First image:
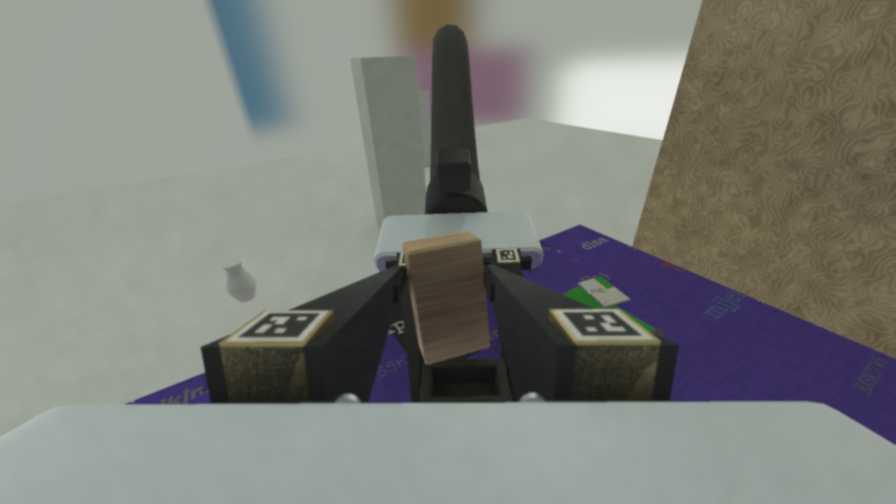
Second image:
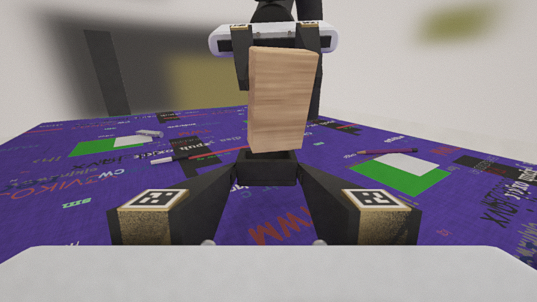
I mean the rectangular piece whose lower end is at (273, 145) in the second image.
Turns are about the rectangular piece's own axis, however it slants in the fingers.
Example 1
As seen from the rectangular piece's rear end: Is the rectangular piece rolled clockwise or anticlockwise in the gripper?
anticlockwise

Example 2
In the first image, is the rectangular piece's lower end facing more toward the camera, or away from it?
away

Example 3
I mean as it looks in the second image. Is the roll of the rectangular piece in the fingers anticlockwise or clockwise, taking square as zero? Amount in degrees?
anticlockwise, 16°
